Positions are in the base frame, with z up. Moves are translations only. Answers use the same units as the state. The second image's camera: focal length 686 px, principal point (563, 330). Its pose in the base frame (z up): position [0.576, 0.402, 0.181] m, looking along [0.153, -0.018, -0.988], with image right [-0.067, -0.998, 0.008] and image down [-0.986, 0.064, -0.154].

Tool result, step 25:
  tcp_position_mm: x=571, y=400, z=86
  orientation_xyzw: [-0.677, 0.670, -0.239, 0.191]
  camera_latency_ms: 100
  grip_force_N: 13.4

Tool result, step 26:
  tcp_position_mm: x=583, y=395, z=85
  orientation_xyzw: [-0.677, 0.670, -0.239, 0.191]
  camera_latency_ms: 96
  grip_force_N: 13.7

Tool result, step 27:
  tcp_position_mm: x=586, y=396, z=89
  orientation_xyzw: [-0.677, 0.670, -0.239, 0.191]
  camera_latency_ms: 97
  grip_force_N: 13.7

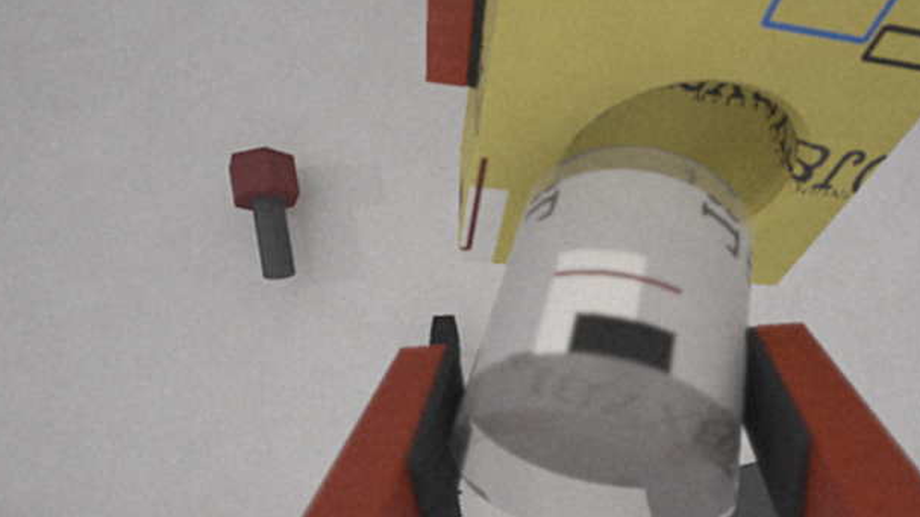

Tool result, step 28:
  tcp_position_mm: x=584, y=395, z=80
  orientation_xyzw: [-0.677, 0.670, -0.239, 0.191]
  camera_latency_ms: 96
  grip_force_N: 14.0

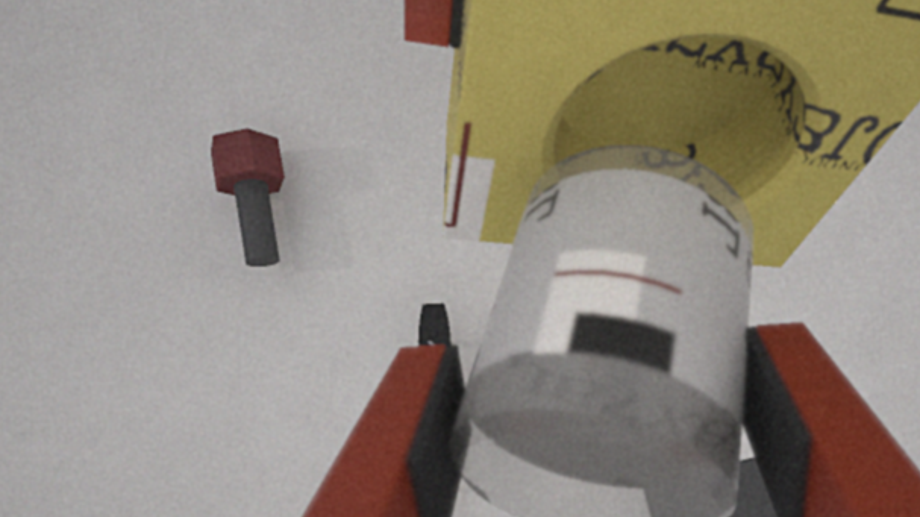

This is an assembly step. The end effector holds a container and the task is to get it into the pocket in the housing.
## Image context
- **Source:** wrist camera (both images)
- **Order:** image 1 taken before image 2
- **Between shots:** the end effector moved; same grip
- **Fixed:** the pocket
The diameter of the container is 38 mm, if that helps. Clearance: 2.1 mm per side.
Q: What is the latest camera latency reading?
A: 96 ms
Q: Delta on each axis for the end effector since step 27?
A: x=-2, y=-1, z=-9
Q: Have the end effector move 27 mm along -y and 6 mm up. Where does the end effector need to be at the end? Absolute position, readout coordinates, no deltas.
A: x=584, y=368, z=86
